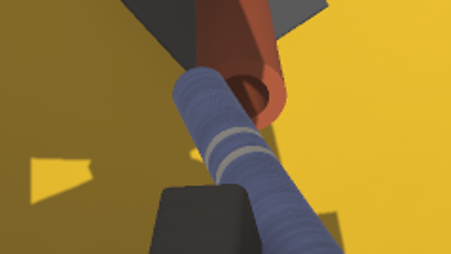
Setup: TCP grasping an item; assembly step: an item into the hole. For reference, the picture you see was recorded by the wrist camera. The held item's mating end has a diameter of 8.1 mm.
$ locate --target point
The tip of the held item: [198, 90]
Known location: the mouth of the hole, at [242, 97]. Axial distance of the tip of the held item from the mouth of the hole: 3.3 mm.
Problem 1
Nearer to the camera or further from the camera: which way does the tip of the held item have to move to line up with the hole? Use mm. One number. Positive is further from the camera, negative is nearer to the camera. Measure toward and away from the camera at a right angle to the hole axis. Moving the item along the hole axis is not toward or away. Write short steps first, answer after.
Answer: Leading end at [198, 90], hole at [242, 97]
Gap along the axis ≈ 3.3 mm
Pushed straight in, it lands at [198, 78]
Its miss has a component of 22.1 px nearer to the camera
Scale that way ≈ 5.45 px/mm
Offset = 22.1 / 5.45 = 4.1 mm
=> 4.1
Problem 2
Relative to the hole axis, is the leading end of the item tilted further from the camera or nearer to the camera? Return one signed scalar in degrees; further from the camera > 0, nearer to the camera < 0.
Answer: 7
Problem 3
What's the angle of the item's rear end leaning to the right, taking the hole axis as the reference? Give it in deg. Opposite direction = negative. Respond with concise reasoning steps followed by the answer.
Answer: Leading end at [198, 90]
30 mm back along its center line: [266, 205]
If it were straight, that would be at [205, 239]
The difference has a component of 64.5 px to the right
At about 8.84 px/mm, that's 64.5 / 8.84 = 7.3 mm
Its rear end leans asin(7.3 / 30) = 14° that way, so its leading end points to the left
=> 14
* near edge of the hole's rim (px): [240, 74]
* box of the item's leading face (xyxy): [174, 68, 222, 112]
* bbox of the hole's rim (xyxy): [214, 74, 269, 119]
